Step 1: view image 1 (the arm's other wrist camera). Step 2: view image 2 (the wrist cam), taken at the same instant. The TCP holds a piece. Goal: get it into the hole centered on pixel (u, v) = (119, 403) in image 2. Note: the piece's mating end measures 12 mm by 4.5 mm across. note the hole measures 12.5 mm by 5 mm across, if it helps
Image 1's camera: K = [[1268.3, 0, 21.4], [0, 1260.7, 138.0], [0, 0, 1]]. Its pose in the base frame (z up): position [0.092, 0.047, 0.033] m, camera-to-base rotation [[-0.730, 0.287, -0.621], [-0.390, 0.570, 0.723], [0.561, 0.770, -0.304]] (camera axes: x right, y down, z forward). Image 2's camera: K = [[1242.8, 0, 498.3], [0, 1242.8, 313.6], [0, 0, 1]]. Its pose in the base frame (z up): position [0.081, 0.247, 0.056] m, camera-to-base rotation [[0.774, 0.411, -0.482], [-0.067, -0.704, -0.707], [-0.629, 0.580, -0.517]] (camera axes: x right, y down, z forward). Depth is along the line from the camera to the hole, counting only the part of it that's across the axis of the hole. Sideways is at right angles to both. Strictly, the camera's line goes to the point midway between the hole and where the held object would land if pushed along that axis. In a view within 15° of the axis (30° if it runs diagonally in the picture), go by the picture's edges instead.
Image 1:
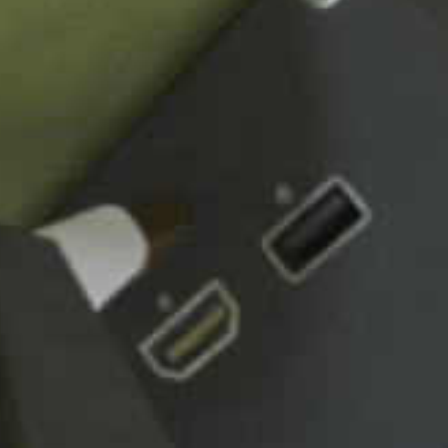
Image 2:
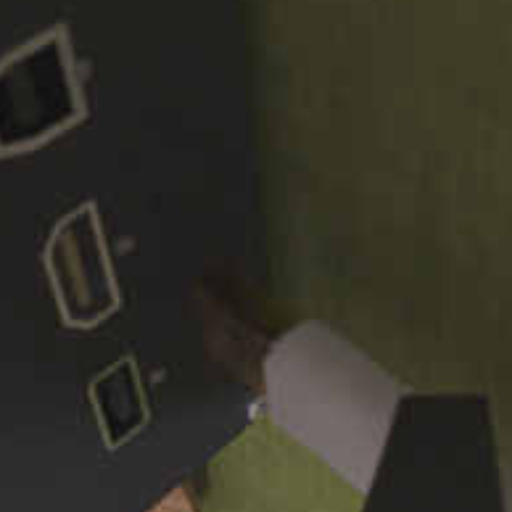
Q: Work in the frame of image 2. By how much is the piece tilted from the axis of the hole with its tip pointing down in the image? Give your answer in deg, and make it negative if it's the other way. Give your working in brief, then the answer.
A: Tip at (214,307)
20 mm back along its center line: (347,411)
If it were straight, that would be at (349,409)
The difference has a component of 2.5 px down in the image
At about 9.78 px/mm, that's 2.5 / 9.78 = 0.3 mm
Its tail end leans asin(0.3 / 20) = 1° that way, so its tip points up in the image
So: -1
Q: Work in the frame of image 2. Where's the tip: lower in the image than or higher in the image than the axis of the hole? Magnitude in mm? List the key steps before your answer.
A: Tip at (214,307), hole at (119,403)
Gap along the axis ≈ 6.1 mm
Pushed straight in, it lands at (176,278)
Its miss has a component of 132.9 px up in the image
Scale that way ≈ 9.08 px/mm
Offset = 132.9 / 9.08 = 14.6 mm
So: 14.6 mm higher
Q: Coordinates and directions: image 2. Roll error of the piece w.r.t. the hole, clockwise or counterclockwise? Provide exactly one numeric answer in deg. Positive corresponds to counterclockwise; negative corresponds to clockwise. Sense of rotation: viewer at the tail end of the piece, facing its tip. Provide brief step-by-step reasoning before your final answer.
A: Across its tip, its midline runs from (198,319) to (230,295)
Matched to the hole, that would run from (198,319) to (230,295)
So it's rolled about 0°
So: 0
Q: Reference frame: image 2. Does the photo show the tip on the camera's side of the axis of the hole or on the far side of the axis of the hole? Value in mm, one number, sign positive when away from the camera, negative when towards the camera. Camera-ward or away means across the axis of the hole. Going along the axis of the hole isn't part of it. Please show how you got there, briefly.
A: Image 2: tip at (214,307), hole at (119,403)
Image 1: tip at (160,232), hole at (314,230)
Let g be the gap along the axis, d the offset away from image 2's camera, and s the offset downward in image 2
s ≈ -14.6 mm
In image 2 it looks 0.6 mm out along the axis: 0.85 g + 0.52 d + 0.03 s = 0.6
In image 1 it looks 15.8 mm out along the axis: 0.53 g - 0.7 d - 0.48 s = 15.8
Solving: g = 6.1 mm, d = -8.0 mm
So: -8.0
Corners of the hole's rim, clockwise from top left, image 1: (265,243), (337,179), (366,215), (292,278)
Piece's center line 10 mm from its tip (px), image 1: (110,254)
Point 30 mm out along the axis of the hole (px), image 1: (162,304)
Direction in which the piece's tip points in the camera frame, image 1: [0.64, -0.19, 0.75]
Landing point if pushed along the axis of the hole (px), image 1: (189,220)
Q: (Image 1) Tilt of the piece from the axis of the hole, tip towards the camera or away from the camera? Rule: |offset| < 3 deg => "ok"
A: ok
